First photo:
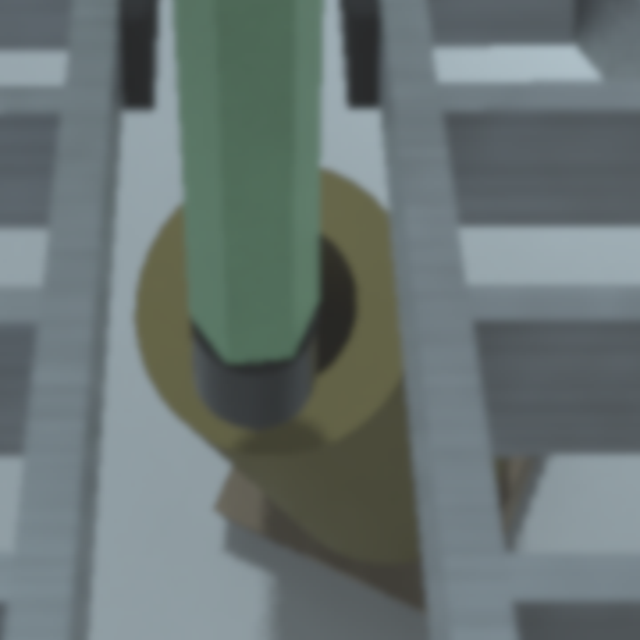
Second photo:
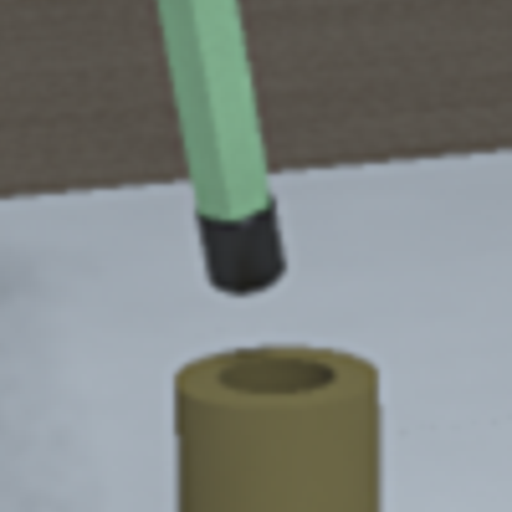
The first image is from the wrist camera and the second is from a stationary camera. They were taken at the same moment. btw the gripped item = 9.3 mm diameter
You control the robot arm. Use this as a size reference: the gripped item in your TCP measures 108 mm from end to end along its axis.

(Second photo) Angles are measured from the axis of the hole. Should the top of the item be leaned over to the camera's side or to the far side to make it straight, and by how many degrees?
To the far side, 16 degrees.

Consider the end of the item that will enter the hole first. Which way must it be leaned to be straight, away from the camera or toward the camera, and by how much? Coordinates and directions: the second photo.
Toward the camera, 16°

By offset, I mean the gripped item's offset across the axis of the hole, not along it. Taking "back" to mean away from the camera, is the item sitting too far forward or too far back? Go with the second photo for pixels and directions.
too far back

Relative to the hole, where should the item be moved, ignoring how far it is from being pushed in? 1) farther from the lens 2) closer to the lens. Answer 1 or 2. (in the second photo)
2

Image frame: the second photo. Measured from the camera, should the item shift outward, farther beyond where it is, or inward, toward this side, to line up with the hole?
Inward

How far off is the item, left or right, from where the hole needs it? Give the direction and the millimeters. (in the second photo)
3 mm left

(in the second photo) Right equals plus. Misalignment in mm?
-3 mm

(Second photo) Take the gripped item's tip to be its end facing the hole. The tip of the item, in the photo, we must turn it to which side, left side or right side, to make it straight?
left

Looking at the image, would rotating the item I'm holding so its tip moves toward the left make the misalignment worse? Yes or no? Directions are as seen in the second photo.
No

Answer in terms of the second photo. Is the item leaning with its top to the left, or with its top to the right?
Top to the left
